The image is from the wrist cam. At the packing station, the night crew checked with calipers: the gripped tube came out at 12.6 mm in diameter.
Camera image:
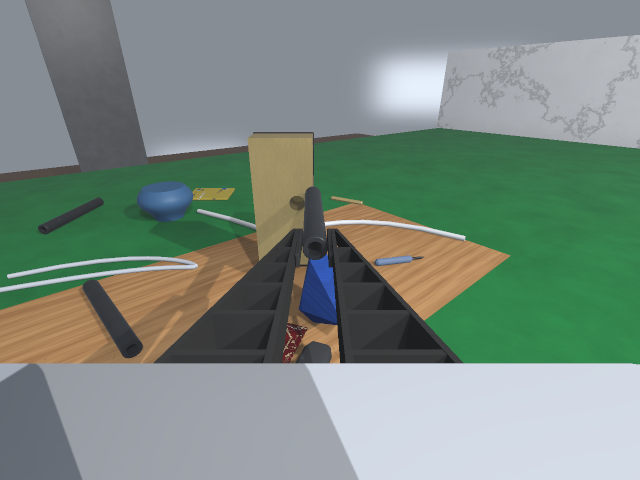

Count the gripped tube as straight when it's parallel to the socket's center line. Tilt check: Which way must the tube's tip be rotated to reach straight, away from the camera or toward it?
The tip must be rotated 3° toward the camera.
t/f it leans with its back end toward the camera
true
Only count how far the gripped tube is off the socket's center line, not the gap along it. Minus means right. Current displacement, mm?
-11.7 mm
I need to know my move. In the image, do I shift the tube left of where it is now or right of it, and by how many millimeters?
Left of it, 11.7 mm
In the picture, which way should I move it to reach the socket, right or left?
left
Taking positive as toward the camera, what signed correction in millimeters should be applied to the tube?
-11.6 mm
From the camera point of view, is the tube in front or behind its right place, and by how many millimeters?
In front, 11.6 mm
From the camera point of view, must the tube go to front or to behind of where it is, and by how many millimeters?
To behind, 11.6 mm
